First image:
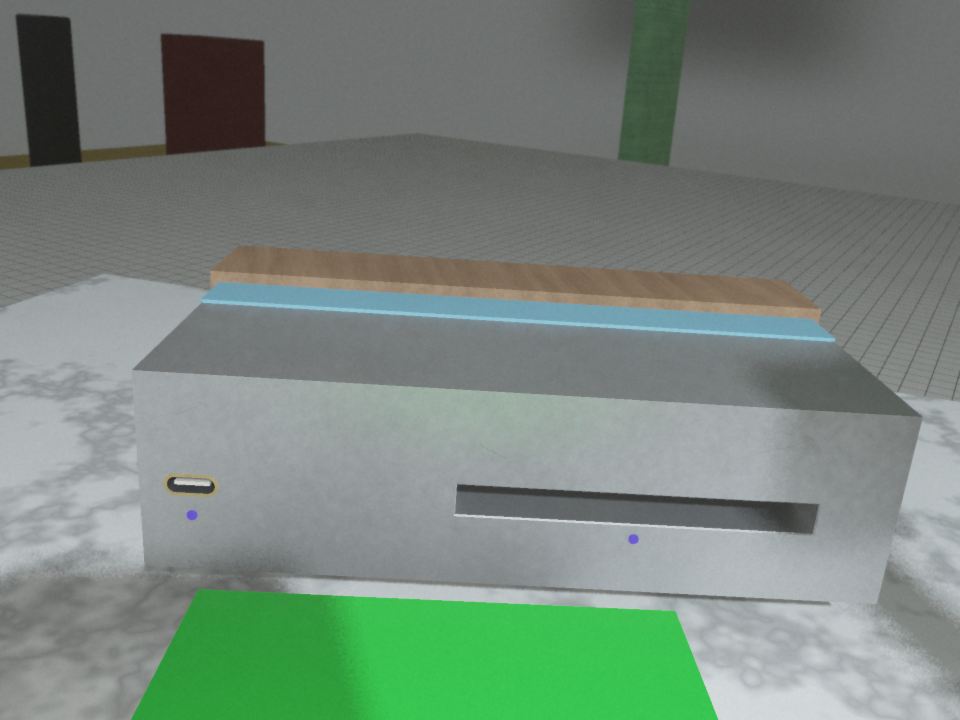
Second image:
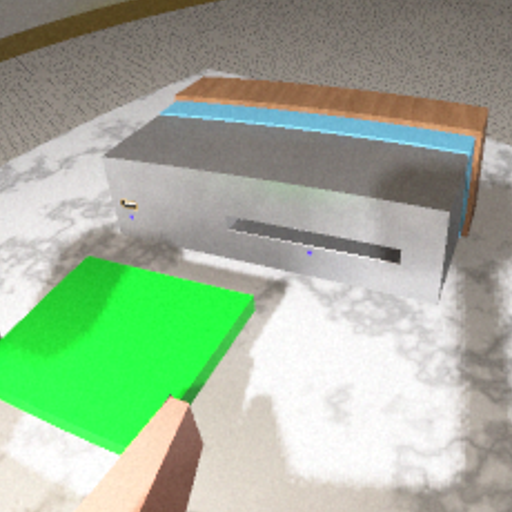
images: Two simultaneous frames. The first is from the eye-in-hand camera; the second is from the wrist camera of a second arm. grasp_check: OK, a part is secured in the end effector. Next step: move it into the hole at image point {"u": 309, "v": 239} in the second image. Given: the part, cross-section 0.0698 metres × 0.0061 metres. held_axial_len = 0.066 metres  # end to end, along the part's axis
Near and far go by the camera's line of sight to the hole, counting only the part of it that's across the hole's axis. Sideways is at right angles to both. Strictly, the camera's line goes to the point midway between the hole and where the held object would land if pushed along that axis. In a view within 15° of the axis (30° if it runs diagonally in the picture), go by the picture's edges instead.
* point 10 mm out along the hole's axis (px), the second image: (299, 254)
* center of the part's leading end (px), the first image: (438, 617)
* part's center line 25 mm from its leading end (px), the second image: (124, 326)
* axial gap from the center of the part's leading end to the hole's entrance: 42 mm
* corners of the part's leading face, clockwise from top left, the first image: (198, 588), (675, 610), (670, 645), (199, 624)

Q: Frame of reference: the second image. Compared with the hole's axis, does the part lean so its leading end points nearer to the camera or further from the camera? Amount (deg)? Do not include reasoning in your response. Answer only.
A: 2.1° further
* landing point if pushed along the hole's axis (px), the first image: (447, 485)
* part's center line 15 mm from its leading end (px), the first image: (435, 682)
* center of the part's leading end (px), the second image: (165, 280)
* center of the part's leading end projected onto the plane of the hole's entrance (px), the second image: (222, 216)
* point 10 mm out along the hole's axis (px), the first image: (646, 536)
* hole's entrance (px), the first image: (637, 510)
